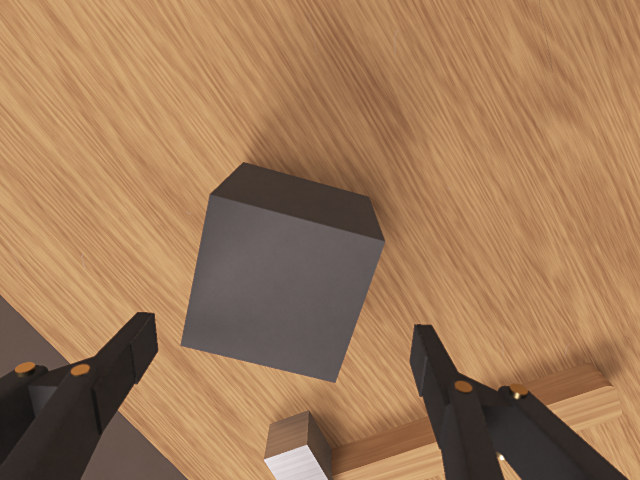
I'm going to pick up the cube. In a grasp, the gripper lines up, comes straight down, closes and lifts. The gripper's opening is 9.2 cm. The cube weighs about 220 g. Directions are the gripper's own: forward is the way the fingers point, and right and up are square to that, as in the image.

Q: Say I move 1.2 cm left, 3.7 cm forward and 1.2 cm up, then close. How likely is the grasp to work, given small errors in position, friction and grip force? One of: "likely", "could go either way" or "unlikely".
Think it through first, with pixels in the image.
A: Open fingertips: [157, 260] and [371, 269]
Their height above the table: 3.4 cm
Way in: clear.
The fingers overlap it by 2.9 cm from their tips.
Width at the pads: 6.6 cm
Once gripped, the pads press on it about 10° from head-on.
Weight: about 220 g
Center of mass: [285, 262], 0.2 cm horizontally from the middle of where it's gripped
The pads can hold that.
Answer: likely
